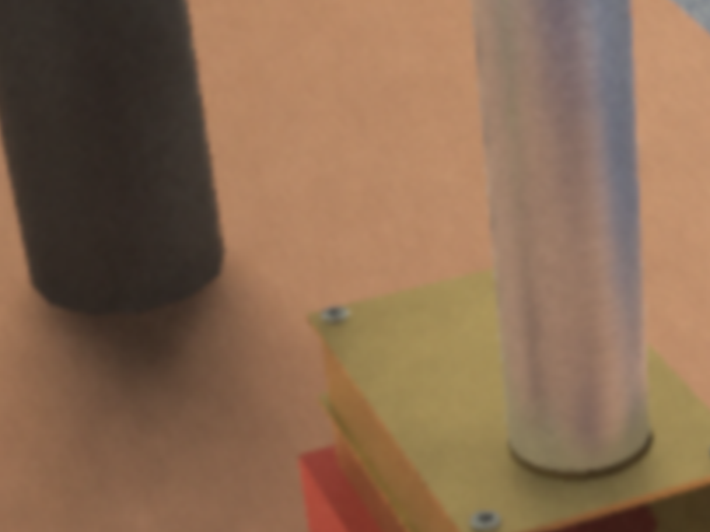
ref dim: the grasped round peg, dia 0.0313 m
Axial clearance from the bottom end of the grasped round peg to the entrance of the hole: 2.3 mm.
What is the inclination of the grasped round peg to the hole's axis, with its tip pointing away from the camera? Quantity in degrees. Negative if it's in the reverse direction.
-0.1
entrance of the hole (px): [580, 440]
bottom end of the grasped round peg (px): [578, 431]
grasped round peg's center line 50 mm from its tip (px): [566, 229]
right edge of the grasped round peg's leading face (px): [649, 426]
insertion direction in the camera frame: [0.00, 0.83, 0.55]
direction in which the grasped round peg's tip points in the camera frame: [0.00, 0.84, 0.55]
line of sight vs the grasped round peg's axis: 57.3 degrees
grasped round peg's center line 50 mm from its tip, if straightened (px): [566, 229]
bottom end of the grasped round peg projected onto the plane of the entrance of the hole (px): [579, 440]
